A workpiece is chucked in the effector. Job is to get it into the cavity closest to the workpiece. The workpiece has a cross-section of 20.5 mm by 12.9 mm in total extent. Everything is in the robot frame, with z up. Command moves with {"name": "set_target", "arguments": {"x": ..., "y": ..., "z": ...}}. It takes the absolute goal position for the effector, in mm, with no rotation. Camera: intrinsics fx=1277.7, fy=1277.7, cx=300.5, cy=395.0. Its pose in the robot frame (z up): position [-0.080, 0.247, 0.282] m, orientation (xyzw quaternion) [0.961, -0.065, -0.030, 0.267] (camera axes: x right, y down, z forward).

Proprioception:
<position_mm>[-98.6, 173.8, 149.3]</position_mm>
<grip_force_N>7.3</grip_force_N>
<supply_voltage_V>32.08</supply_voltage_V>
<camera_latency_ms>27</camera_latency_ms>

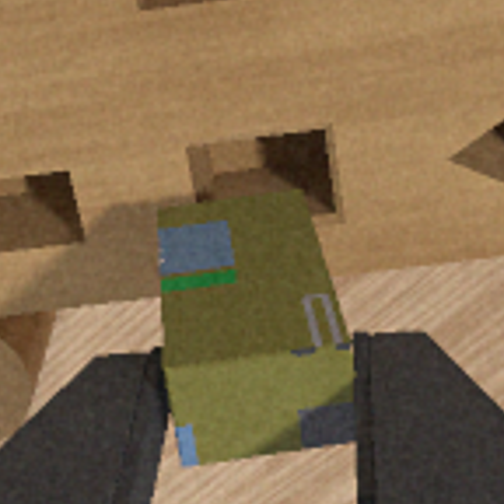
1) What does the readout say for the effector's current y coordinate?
173.8 mm

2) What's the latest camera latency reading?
27 ms

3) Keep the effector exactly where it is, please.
{"name": "set_target", "arguments": {"x": -98.6, "y": 173.8, "z": 149.3}}
